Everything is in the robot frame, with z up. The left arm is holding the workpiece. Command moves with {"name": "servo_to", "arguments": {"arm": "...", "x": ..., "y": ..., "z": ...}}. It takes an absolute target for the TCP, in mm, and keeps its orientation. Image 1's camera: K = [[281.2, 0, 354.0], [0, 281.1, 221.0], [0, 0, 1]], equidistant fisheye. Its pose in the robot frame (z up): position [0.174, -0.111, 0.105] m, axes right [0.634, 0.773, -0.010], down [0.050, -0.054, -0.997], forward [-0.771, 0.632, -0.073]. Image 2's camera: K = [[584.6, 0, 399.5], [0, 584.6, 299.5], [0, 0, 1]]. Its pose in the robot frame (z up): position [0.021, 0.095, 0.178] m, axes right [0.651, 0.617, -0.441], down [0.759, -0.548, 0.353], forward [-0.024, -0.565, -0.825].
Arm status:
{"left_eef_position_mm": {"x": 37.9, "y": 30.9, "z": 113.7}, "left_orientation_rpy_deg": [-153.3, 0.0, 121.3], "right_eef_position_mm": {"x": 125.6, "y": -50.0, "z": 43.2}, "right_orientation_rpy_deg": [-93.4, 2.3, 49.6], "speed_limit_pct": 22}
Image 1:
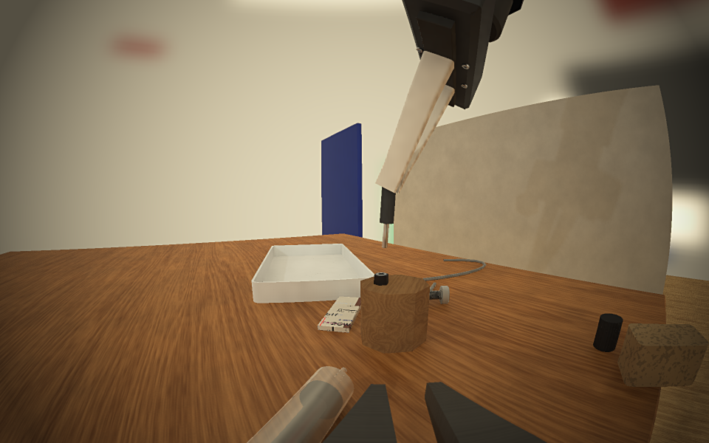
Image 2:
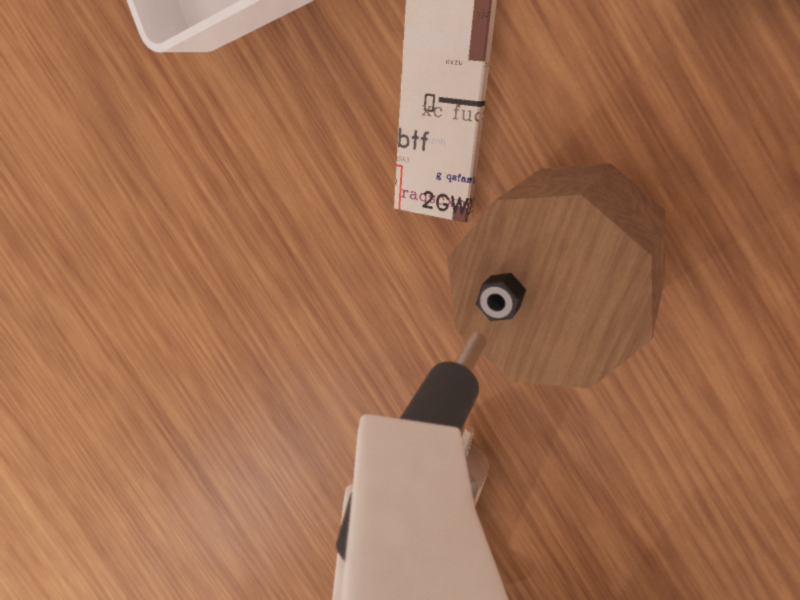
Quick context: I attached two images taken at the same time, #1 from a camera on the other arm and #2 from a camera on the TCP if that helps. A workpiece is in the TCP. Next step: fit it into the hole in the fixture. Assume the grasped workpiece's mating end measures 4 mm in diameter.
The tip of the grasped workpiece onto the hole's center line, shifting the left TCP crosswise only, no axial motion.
{"name": "servo_to", "arguments": {"arm": "left", "x": 35.8, "y": 29.7, "z": 113.7}}
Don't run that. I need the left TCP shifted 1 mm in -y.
{"name": "servo_to", "arguments": {"arm": "left", "x": 37.9, "y": 29.9, "z": 113.7}}
